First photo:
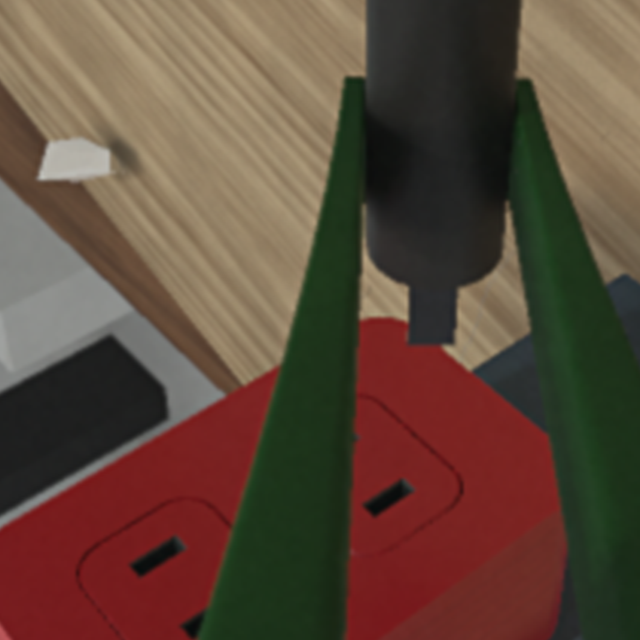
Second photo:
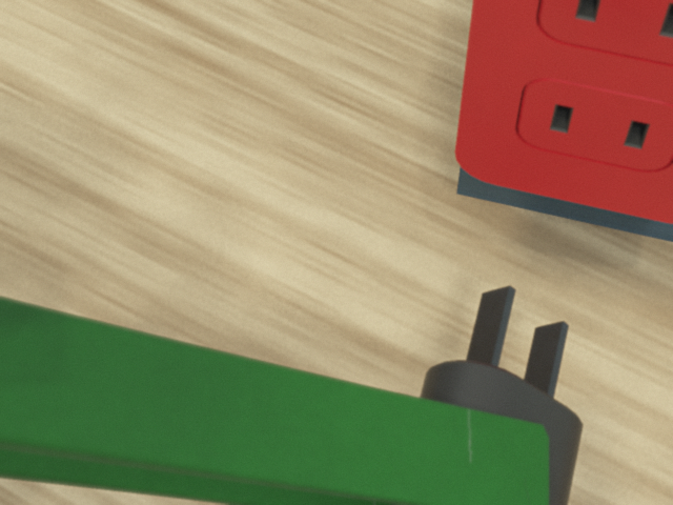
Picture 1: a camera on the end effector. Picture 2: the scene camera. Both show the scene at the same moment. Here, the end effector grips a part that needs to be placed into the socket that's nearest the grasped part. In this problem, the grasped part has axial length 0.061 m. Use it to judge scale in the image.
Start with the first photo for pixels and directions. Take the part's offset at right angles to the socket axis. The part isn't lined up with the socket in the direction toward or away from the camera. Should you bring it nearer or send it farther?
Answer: Nearer
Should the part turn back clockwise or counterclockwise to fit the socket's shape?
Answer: counterclockwise
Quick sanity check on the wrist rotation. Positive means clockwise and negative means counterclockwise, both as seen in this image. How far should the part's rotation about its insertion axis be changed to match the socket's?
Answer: -40.4°
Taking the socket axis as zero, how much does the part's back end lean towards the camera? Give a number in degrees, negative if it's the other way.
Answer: 0.0
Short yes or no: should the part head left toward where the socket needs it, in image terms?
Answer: Yes
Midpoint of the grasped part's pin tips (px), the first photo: (430, 309)
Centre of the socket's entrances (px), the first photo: (360, 471)
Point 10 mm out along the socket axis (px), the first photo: (360, 425)
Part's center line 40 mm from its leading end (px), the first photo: (439, 67)
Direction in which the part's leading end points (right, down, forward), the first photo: [-0.01, 0.79, 0.61]
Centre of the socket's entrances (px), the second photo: (598, 126)
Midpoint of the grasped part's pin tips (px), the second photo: (526, 307)
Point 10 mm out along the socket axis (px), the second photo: (588, 176)
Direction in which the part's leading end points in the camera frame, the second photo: [0.26, -0.86, 0.44]
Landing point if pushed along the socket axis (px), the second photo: (562, 145)
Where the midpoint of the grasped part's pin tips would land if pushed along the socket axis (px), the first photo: (425, 464)
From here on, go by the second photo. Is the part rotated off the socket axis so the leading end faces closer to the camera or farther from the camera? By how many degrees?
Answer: 0.0°
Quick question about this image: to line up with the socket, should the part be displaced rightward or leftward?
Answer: It should be displaced rightward.
